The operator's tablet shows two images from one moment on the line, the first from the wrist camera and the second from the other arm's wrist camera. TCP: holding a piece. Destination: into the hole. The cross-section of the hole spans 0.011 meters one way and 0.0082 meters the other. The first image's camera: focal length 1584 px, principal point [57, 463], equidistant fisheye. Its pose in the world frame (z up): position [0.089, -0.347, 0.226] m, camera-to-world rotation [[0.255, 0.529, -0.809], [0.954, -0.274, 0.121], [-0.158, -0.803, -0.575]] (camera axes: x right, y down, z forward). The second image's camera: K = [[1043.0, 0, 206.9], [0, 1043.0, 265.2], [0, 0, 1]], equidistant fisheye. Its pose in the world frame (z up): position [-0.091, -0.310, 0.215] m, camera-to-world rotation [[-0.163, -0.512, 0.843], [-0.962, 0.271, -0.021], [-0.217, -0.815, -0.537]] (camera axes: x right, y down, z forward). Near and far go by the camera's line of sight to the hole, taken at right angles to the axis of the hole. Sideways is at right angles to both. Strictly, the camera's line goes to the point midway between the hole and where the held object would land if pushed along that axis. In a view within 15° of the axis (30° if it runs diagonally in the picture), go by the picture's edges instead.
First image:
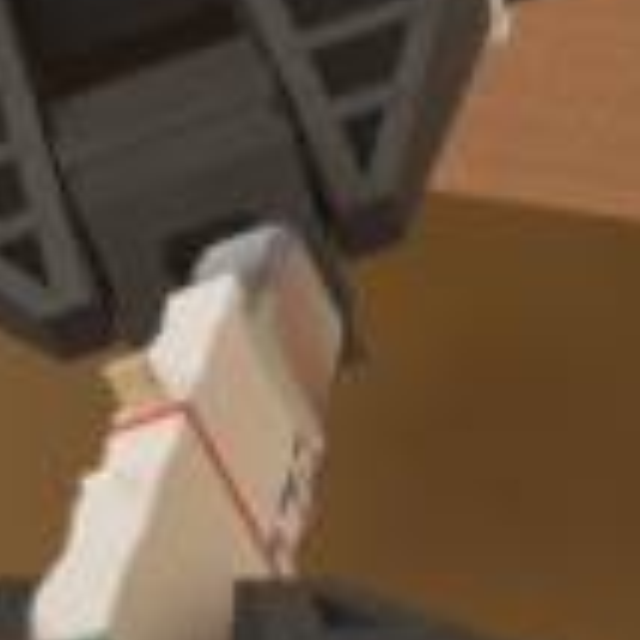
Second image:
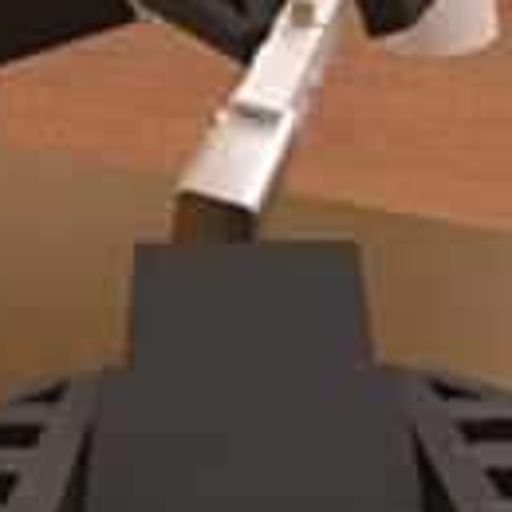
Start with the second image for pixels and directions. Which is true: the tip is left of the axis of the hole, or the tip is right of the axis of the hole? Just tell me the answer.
left
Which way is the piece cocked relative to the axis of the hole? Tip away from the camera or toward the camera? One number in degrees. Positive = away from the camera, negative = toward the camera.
-1
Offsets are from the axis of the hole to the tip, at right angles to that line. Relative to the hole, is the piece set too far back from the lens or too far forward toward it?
Too far forward toward the lens, 1.9 mm.
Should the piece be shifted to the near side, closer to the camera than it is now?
No
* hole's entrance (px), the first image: [227, 287]
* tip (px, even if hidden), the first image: [272, 293]
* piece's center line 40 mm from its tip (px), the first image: [168, 615]
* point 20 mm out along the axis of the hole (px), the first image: [260, 380]
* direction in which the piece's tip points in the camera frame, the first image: [0.26, -0.53, 0.81]
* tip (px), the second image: [210, 238]
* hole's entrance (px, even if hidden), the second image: [246, 330]
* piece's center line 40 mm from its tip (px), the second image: [312, 32]
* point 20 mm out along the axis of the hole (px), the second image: [242, 183]
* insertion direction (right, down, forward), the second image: [-0.01, 0.69, -0.73]
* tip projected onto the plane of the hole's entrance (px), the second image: [209, 315]
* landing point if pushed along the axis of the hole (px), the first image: [255, 253]
